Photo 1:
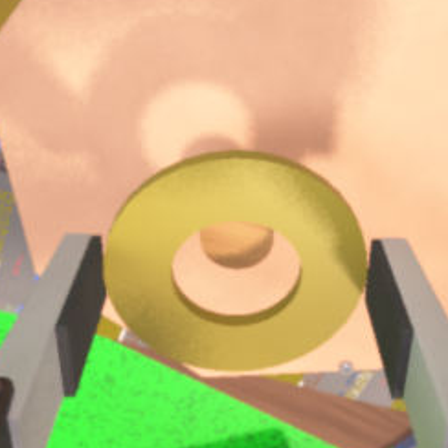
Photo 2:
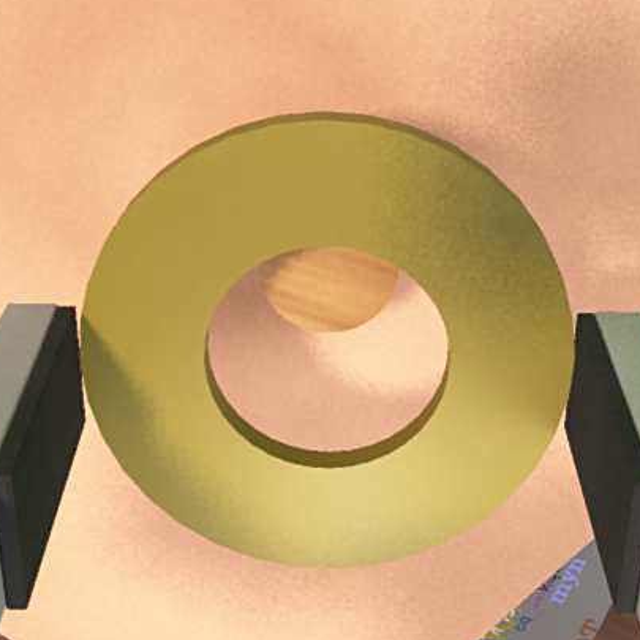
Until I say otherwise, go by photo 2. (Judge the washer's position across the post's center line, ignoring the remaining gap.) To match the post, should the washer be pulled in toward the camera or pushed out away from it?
Pulled in
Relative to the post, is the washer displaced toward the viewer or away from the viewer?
Away from the viewer
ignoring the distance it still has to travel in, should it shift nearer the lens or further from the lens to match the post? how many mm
nearer the lens, 3.8 mm
